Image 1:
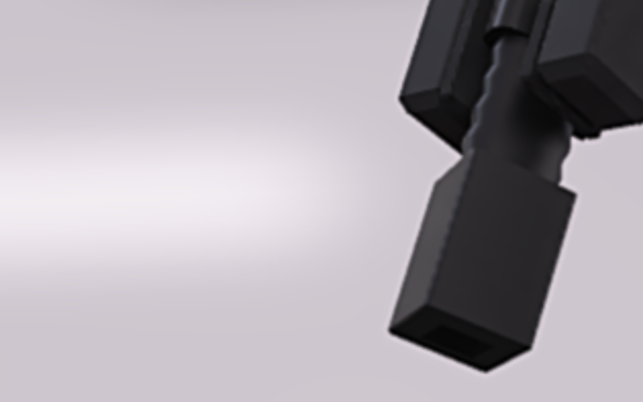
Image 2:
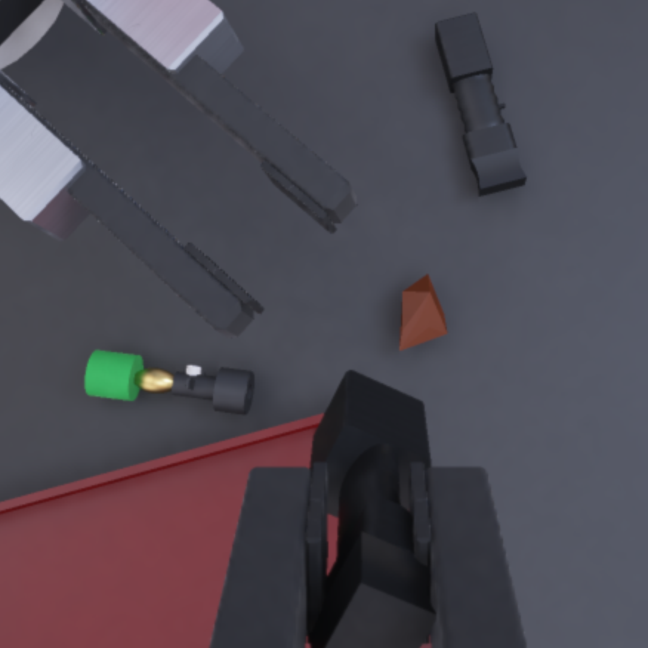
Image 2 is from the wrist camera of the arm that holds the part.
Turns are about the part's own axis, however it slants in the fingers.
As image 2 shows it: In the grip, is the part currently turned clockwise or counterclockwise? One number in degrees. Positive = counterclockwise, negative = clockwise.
-26
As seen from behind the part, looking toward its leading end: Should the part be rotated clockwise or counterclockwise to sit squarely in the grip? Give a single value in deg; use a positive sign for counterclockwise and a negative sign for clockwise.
26
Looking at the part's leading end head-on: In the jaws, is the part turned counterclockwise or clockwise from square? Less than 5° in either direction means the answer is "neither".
Counterclockwise
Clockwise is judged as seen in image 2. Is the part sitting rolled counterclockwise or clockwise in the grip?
Clockwise
